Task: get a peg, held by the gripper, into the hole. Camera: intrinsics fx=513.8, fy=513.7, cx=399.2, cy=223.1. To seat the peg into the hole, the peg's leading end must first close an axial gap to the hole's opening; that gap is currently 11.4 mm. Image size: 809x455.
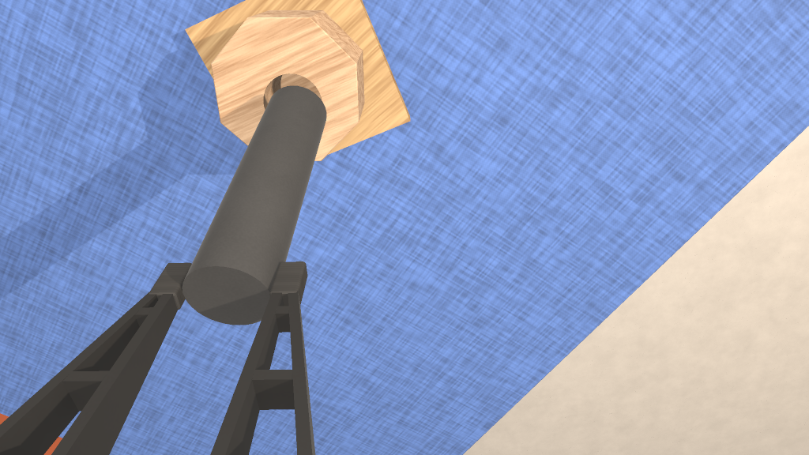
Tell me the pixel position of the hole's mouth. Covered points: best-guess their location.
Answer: [293, 103]

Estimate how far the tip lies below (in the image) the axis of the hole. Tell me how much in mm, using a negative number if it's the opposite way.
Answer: 1.7

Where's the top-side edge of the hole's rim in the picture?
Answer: [290, 73]

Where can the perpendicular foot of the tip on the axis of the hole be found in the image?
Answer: [288, 109]

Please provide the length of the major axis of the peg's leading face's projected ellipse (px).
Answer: 60

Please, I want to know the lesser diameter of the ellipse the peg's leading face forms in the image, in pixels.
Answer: 49

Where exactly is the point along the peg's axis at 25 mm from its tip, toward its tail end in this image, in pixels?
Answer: [287, 138]

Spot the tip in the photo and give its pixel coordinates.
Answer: [297, 112]

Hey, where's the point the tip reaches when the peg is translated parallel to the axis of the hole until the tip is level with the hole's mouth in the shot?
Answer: [301, 107]

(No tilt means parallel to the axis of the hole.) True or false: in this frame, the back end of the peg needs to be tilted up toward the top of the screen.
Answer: True

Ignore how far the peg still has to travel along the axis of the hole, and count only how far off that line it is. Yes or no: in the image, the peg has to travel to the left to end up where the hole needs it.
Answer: Yes

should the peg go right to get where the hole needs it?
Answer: no

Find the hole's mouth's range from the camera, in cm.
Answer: 28.4 cm

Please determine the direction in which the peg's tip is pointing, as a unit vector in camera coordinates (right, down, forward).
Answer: [0.04, -0.66, 0.75]

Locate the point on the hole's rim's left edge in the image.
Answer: [263, 103]
